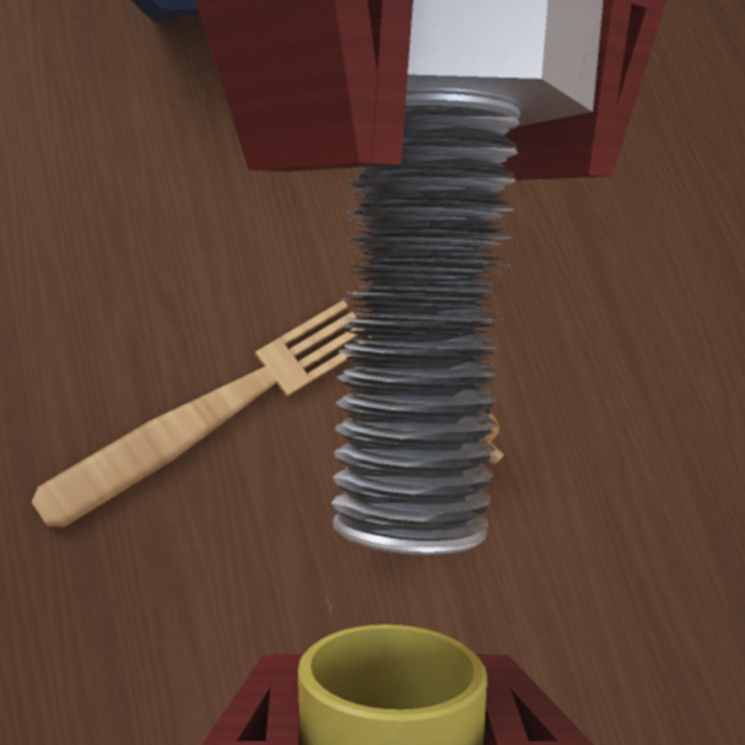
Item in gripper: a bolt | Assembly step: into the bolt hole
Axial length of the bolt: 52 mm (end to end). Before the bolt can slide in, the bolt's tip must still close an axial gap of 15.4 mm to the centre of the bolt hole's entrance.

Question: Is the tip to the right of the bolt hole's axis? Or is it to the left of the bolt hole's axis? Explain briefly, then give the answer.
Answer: Tip at [408, 531], bolt hole at [391, 665]
Gap along the axis ≈ 15.4 mm
Pushed straight in, it lands at [405, 669]
Its miss has a component of 13.8 px to the right
Scale that way ≈ 9.49 px/mm
Offset = 13.8 / 9.49 = 1.5 mm
Final answer: right
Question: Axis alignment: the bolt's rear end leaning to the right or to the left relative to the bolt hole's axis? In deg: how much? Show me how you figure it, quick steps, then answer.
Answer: Tip at [408, 531]
30 mm back along its center line: [427, 226]
If it were straight, that would be at [416, 225]
The difference has a component of 11.5 px to the right
At about 10.77 px/mm, that's 11.5 / 10.77 = 1.1 mm
Its rear end leans asin(1.1 / 30) = 2° that way, so its tip points to the left
Final answer: 2 degrees right
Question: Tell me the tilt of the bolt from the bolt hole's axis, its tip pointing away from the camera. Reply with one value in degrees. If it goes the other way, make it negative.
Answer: -4
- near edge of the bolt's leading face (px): [409, 553]
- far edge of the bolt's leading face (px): [408, 513]
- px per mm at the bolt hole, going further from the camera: 4.7
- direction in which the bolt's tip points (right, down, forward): [-0.04, 0.98, 0.19]
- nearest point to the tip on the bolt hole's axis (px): [394, 528]
